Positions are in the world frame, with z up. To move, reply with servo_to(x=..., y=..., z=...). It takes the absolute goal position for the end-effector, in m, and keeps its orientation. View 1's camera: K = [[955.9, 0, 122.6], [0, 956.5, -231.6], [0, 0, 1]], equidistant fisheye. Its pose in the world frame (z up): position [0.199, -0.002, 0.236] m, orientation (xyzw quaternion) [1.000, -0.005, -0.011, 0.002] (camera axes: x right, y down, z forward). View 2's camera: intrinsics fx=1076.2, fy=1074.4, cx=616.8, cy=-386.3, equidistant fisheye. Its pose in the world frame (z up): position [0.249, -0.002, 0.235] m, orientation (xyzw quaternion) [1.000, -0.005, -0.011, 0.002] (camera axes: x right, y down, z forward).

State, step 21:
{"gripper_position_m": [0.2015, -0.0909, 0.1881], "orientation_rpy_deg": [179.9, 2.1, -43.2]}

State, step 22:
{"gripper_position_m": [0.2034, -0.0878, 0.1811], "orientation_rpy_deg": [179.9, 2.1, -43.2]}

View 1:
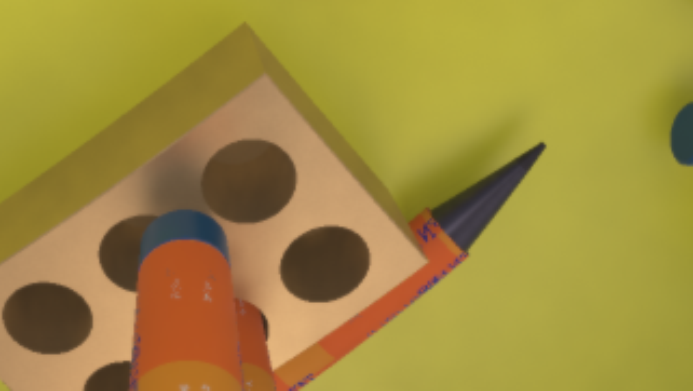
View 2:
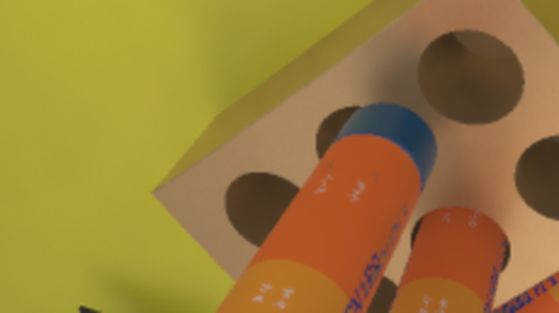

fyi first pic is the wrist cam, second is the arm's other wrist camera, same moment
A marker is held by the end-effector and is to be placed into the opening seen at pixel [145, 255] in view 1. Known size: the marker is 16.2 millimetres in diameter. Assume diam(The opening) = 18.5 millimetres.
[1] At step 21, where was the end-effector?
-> [0.2015, -0.0909, 0.1881]
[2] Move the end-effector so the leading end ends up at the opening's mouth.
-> servo_to(x=0.1962, y=-0.0945, z=0.1728)
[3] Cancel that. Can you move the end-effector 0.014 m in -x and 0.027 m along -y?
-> servo_to(x=0.1894, y=-0.1148, z=0.1811)
